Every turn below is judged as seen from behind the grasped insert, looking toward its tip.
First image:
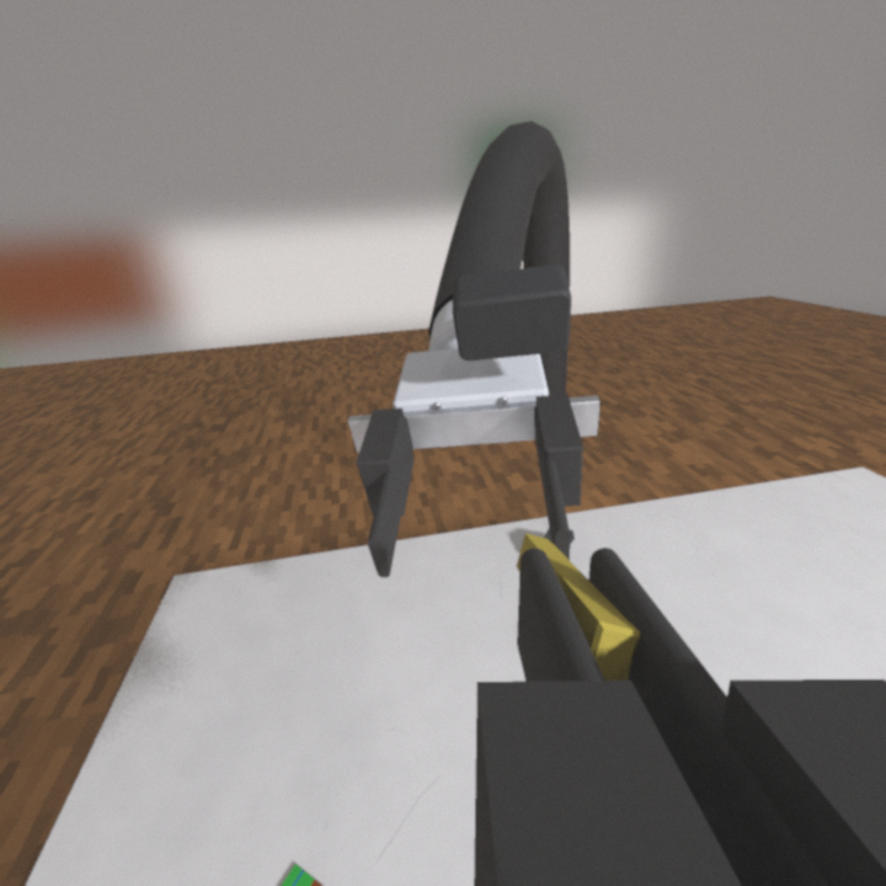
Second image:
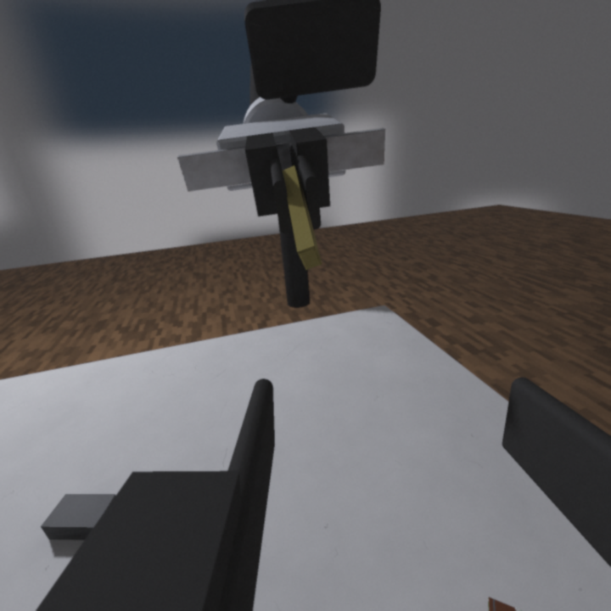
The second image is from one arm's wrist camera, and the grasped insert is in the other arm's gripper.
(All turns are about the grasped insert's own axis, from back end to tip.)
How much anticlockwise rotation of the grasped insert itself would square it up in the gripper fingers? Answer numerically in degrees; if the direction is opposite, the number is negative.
+15.3
